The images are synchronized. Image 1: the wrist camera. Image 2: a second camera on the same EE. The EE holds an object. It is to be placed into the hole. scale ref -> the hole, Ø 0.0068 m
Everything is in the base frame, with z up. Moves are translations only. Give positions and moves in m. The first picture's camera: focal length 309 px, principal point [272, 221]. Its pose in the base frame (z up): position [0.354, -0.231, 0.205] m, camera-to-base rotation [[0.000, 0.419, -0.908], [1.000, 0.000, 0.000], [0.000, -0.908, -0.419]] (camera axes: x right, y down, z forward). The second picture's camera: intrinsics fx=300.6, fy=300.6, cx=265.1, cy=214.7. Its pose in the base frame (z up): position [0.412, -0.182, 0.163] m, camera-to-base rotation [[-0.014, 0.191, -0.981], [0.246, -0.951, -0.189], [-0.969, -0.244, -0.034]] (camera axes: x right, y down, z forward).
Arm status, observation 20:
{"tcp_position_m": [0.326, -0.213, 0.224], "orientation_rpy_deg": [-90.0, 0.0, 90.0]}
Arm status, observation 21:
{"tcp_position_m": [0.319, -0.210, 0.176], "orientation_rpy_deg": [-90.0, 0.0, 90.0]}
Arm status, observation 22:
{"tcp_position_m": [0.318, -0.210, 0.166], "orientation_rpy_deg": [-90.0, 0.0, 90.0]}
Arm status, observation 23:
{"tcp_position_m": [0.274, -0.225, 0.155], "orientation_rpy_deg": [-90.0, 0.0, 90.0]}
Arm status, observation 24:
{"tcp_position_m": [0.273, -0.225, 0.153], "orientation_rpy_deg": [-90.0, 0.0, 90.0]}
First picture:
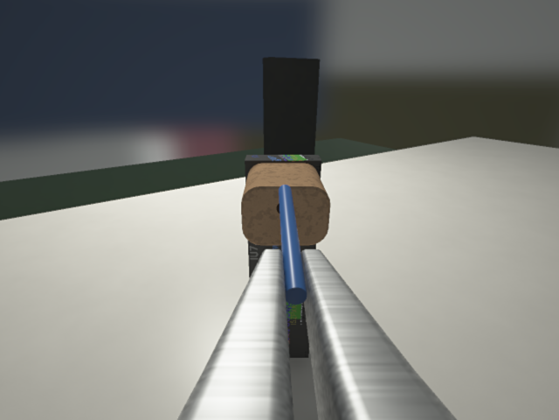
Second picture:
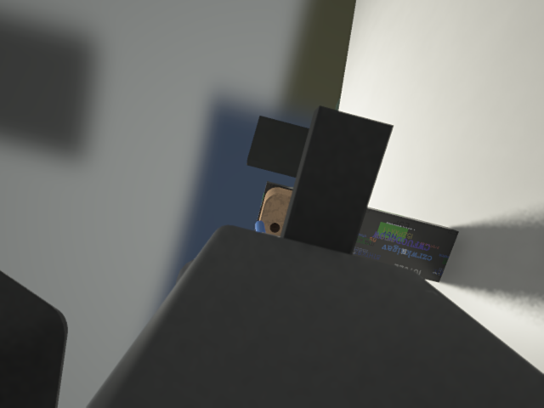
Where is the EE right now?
[0.273, -0.225, 0.153]
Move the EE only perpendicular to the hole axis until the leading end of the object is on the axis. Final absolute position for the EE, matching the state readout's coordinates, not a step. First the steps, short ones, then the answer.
Now at [0.273, -0.225, 0.153]
Move by [0.000, 0.000, -0.010]
x: 0.273 + 0.000 = 0.273
y: -0.225 + 0.000 = -0.225
z: 0.153 - 0.010 = 0.143
Final answer: [0.273, -0.225, 0.143]
